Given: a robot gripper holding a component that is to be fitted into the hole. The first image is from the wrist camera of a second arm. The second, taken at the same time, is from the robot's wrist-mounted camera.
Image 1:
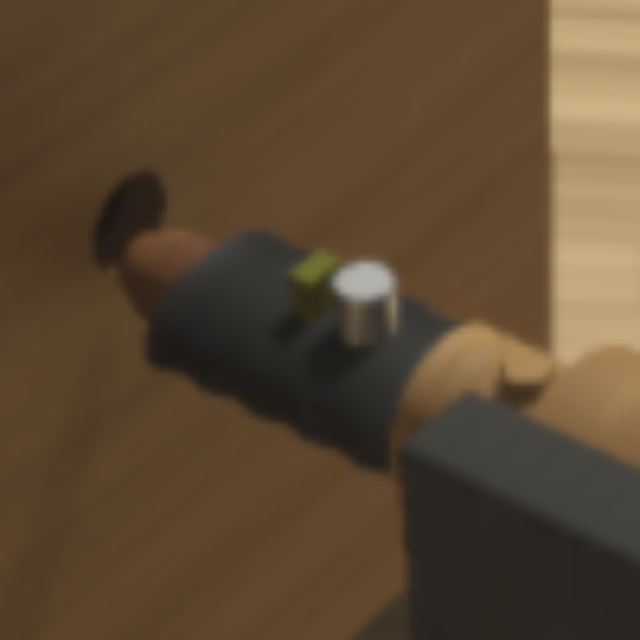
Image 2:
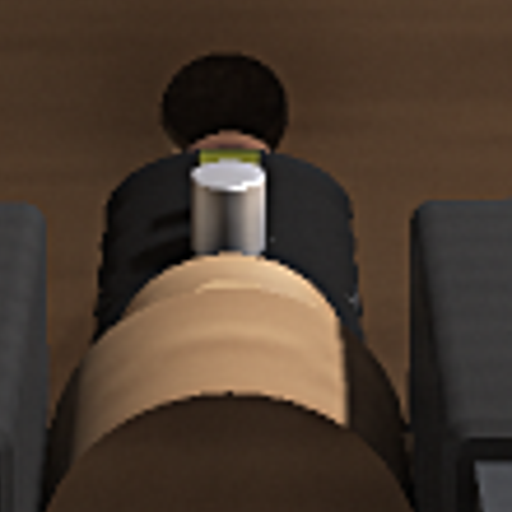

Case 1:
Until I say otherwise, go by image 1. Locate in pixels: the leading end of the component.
(141, 264)

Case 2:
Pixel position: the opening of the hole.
(129, 222)

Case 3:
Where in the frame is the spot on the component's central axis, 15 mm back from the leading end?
(324, 351)

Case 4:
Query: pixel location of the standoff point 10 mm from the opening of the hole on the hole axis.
(254, 279)

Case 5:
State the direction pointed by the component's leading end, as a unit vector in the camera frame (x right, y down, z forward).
[-0.82, -0.32, 0.47]

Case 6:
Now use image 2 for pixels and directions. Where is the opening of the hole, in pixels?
(224, 113)

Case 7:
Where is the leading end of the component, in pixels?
(228, 173)

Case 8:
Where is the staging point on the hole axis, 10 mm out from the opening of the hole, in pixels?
(231, 185)

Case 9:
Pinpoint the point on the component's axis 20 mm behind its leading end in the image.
(228, 325)

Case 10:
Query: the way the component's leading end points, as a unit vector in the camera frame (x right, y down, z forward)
[-0.05, -0.21, 0.98]

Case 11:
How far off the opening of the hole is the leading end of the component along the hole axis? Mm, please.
0 mm

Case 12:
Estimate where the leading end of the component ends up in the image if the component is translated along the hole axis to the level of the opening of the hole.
(228, 169)

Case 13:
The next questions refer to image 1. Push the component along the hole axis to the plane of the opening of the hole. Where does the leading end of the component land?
(135, 261)

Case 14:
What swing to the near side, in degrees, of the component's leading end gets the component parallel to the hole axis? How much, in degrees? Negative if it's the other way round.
+2

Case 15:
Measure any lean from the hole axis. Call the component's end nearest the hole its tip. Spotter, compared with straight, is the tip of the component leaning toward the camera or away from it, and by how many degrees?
Away from the camera, 2°

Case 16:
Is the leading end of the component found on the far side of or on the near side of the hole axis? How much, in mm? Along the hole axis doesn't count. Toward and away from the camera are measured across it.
2 mm to the far side
